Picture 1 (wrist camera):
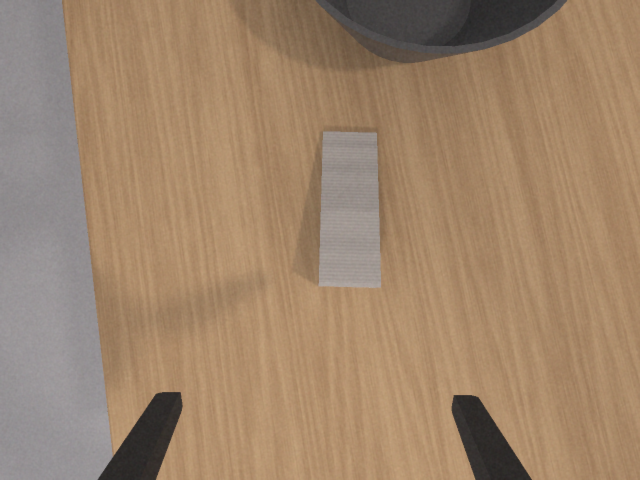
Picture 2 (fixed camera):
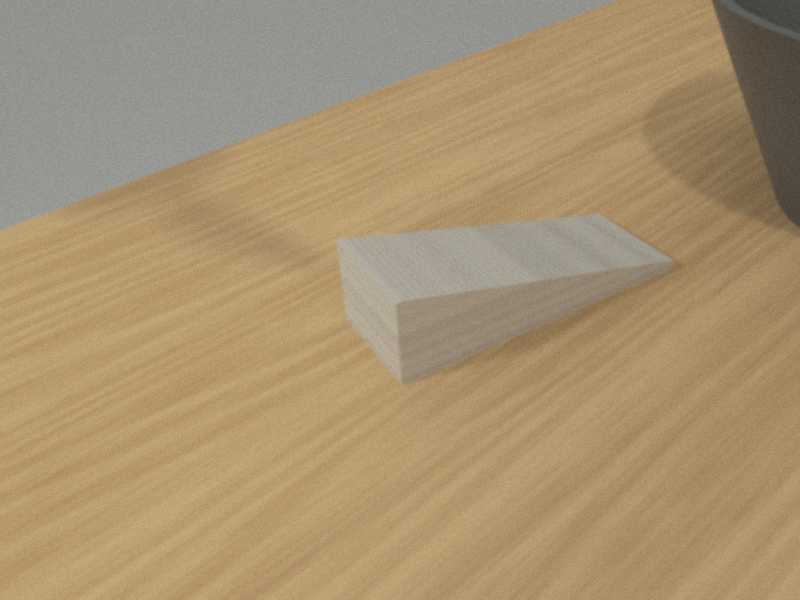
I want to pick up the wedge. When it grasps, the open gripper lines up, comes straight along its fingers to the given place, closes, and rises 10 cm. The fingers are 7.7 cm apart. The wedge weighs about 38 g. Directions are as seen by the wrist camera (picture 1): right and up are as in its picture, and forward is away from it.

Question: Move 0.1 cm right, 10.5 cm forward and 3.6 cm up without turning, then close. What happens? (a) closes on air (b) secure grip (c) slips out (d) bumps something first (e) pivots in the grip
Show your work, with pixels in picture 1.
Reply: Open fingertips: [249, 257] and [393, 258]
Their height above the table: 1.8 cm
Way in: clear.
The fingers overlap it by 1.0 cm from their tips.
Width at the pads: 3.3 cm
Once gripped, the pads press on it about 10° from head-on.
Weight: about 38 g
Center of mass: [348, 226]
The pads can hold that.
Answer: b
